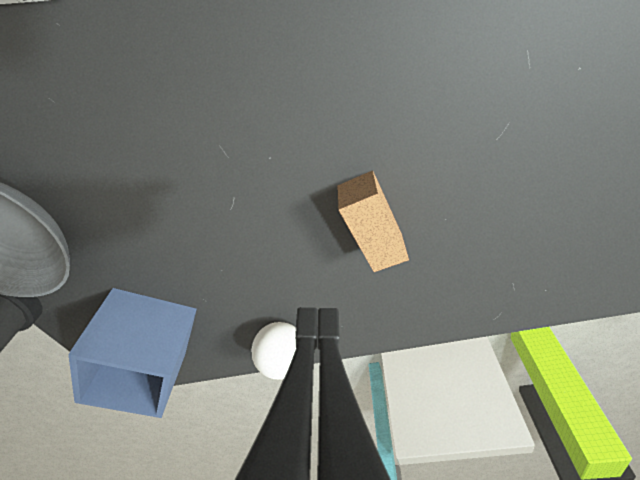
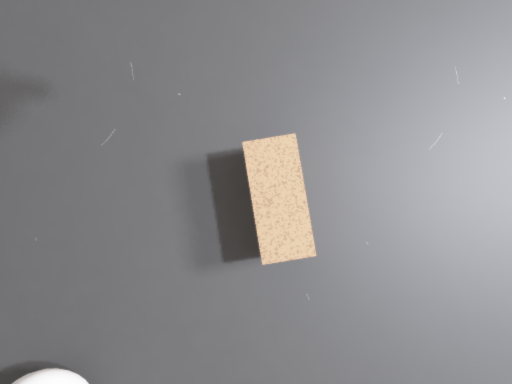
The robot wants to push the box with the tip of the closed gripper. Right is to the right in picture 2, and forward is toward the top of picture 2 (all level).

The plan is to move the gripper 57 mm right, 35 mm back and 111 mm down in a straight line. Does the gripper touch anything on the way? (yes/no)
no
